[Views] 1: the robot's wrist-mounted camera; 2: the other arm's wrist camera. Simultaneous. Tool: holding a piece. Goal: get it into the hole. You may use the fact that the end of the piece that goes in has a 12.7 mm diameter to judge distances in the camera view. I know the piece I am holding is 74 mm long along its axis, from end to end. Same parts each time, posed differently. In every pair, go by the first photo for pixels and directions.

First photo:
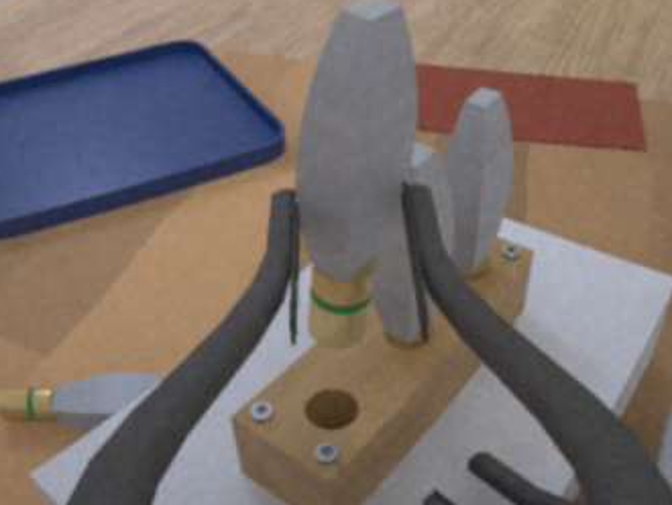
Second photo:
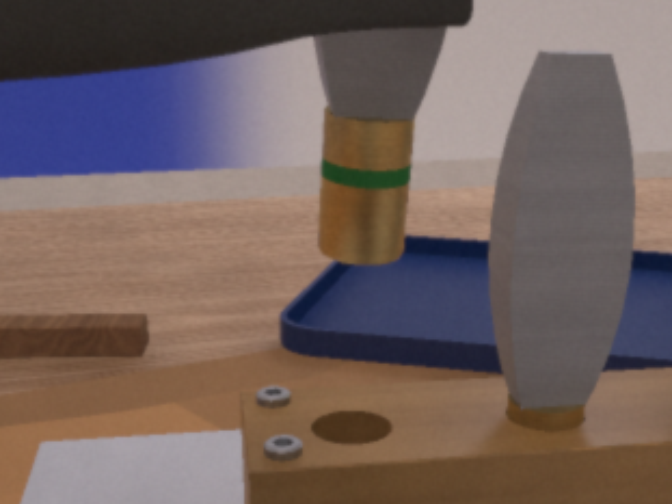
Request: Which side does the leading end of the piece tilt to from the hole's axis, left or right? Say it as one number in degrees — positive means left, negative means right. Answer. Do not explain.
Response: 6

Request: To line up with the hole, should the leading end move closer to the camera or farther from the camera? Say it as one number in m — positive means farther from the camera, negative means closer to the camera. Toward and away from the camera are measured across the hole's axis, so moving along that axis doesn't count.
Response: 0.0001
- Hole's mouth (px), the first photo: [331, 409]
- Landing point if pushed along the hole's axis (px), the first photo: [339, 409]

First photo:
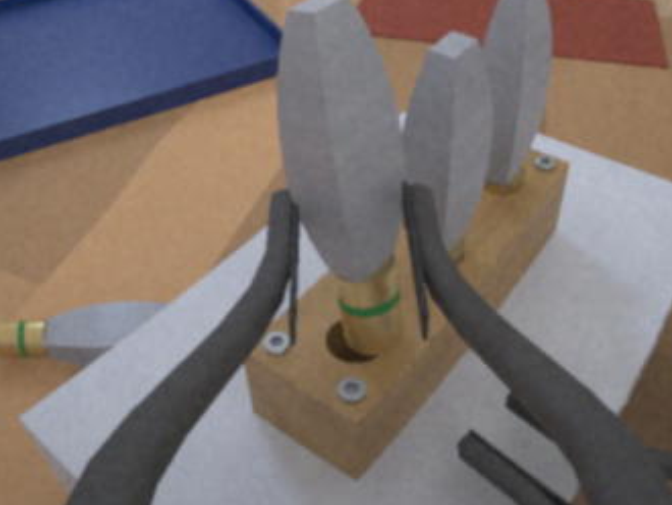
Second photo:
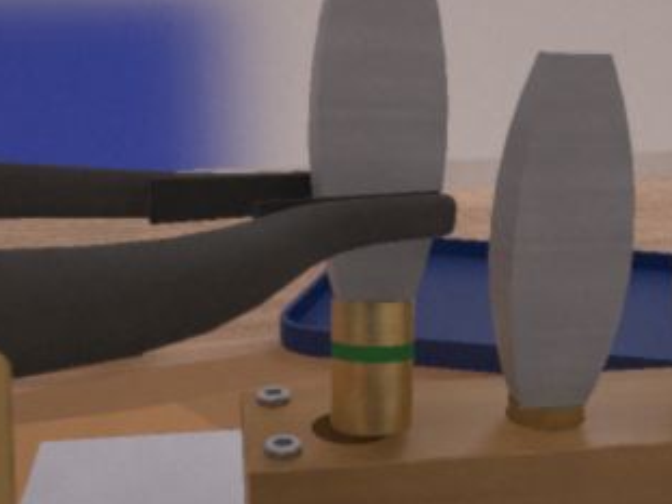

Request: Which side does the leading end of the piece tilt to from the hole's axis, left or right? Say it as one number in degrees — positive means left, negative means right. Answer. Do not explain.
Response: -8
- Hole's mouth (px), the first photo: [356, 339]
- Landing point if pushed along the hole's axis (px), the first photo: [375, 338]

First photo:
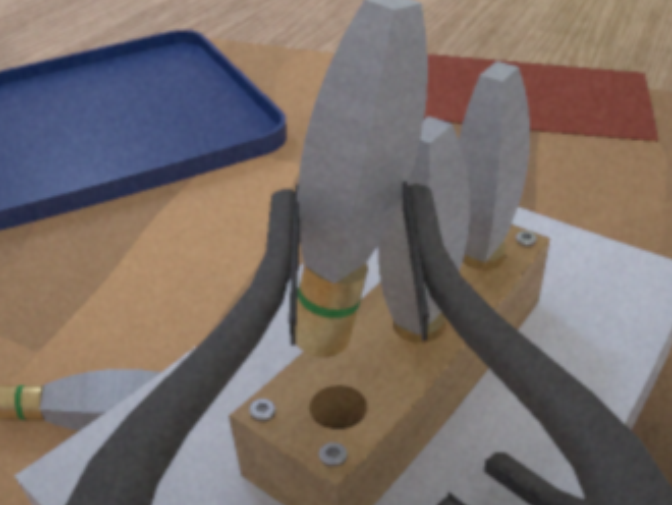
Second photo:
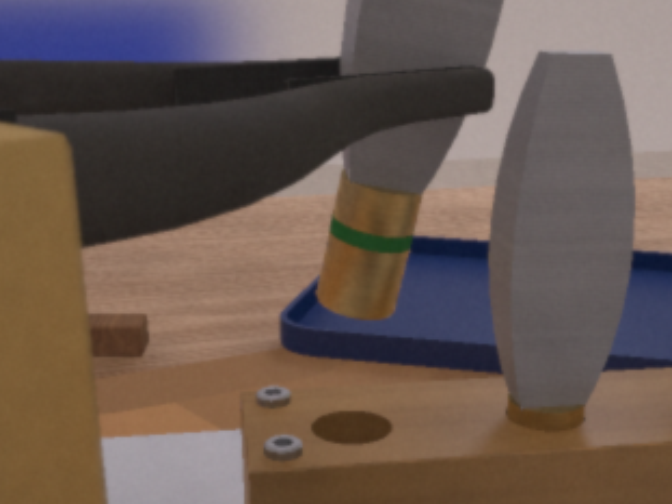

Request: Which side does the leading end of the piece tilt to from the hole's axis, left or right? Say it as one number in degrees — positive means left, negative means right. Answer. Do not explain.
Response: 12

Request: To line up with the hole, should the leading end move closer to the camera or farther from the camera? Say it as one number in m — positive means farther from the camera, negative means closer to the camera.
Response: -0.0047
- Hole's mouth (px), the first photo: [338, 406]
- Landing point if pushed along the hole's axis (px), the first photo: [322, 392]

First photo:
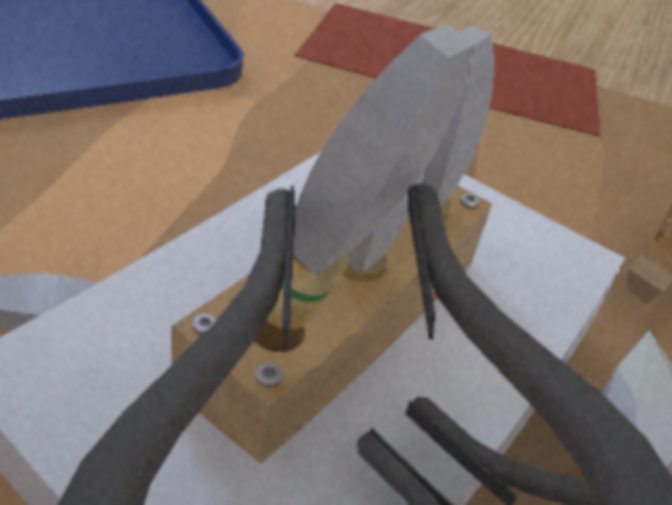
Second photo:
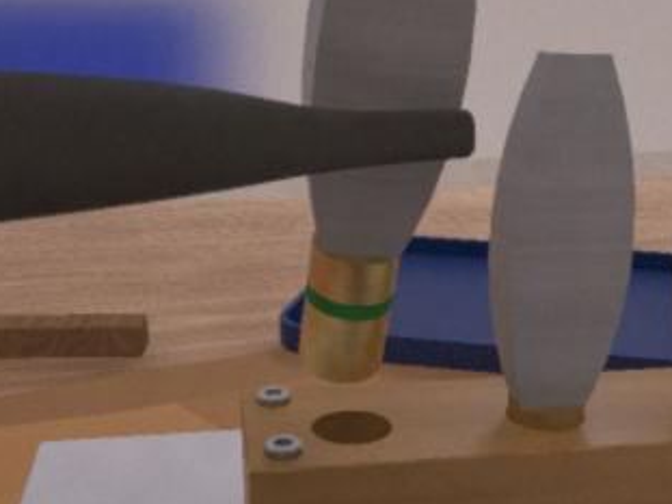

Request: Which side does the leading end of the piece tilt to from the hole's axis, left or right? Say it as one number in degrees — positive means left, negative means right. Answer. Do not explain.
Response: 15

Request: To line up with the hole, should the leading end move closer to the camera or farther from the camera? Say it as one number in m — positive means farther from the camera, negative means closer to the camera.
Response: 0.0030
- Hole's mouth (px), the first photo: [277, 330]
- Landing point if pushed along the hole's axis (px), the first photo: [278, 341]

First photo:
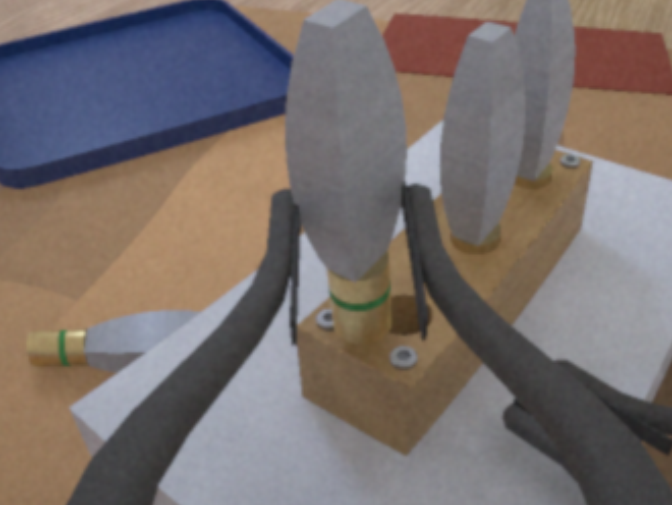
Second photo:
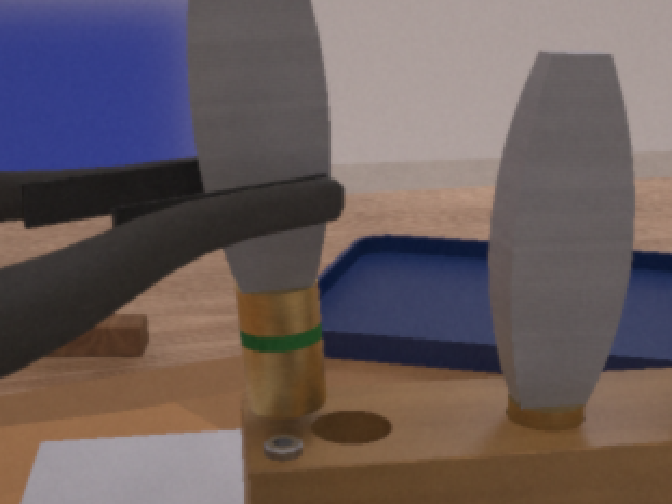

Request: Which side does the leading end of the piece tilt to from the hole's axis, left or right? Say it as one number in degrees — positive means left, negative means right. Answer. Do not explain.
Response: -2

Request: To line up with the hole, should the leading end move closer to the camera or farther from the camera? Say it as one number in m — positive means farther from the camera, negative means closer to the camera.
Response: 0.0055
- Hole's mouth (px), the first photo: [404, 314]
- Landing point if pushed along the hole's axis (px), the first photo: [362, 332]

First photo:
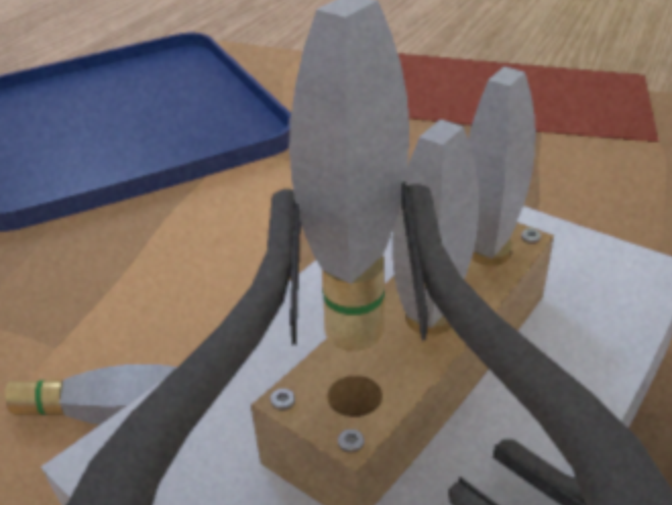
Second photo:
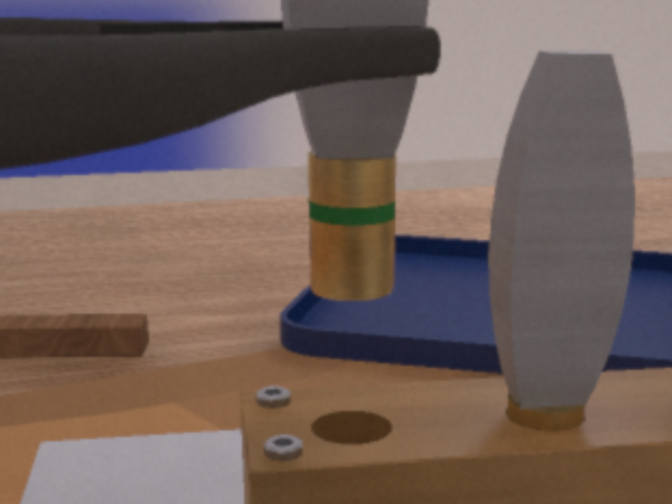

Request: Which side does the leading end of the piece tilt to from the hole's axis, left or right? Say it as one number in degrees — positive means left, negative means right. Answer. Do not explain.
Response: 0

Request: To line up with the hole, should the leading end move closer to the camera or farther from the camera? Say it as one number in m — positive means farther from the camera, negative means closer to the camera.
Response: 0.0000
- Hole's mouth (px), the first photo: [354, 395]
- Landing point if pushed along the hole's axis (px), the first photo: [354, 395]
